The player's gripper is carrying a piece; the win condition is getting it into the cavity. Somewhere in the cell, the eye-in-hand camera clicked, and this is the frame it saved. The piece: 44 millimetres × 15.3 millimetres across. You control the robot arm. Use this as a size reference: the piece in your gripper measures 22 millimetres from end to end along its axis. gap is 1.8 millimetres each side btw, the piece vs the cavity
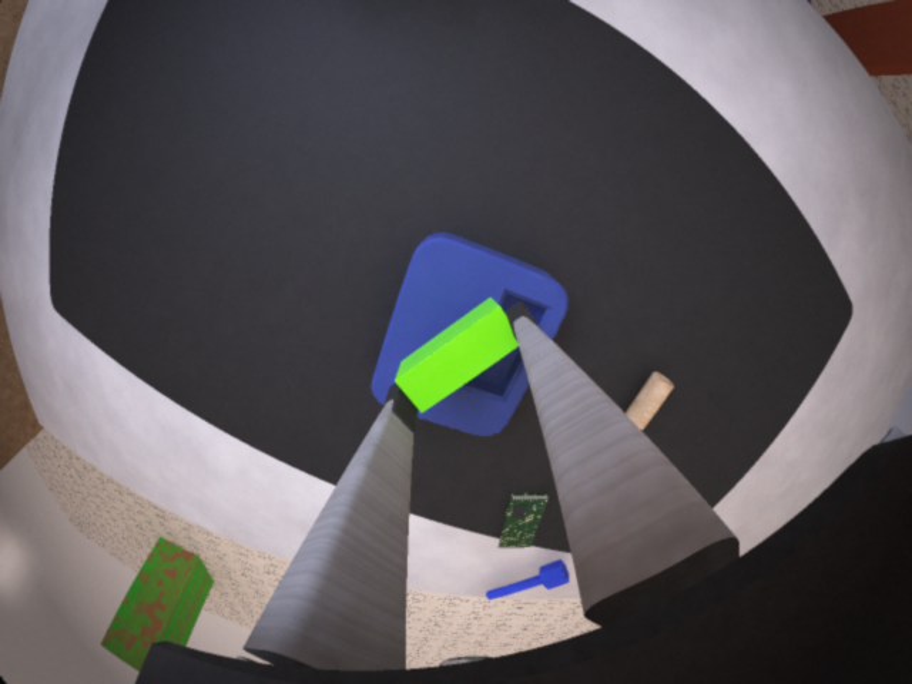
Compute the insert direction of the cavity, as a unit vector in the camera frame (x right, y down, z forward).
[0.00, -0.41, 0.91]
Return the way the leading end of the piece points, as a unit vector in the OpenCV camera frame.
[-0.05, -0.25, 0.97]
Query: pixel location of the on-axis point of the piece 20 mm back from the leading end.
x=458, y=359
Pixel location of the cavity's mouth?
x=505, y=350
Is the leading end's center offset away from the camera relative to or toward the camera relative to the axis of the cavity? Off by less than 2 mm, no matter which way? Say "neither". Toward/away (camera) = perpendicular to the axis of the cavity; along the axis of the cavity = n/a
toward
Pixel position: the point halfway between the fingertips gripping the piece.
x=460, y=357
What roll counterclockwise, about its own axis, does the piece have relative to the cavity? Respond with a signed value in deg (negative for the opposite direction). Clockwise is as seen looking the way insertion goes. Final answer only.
-33
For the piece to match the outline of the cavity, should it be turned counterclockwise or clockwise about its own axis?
counterclockwise
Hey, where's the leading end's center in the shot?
x=456, y=344
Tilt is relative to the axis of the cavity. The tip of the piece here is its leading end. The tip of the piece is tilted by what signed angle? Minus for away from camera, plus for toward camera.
-9°
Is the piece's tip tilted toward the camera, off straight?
No.
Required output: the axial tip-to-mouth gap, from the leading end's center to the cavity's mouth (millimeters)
11.3 mm
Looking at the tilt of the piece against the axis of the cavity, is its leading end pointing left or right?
left
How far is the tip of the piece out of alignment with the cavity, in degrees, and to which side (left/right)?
4 degrees, left
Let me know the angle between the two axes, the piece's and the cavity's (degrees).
10°
